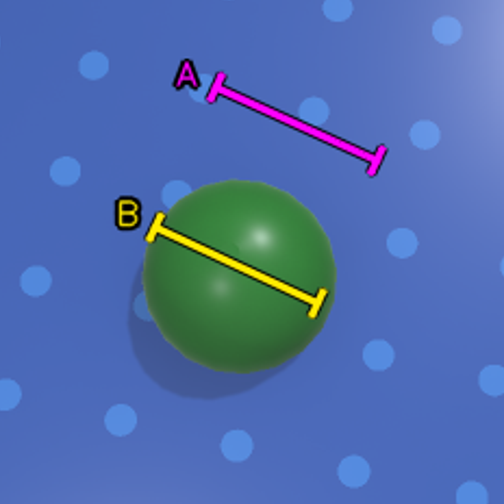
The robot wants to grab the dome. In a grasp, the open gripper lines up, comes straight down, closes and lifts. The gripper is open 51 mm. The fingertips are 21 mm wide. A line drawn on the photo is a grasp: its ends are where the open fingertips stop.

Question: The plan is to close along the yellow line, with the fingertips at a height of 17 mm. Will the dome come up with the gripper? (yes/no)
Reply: no
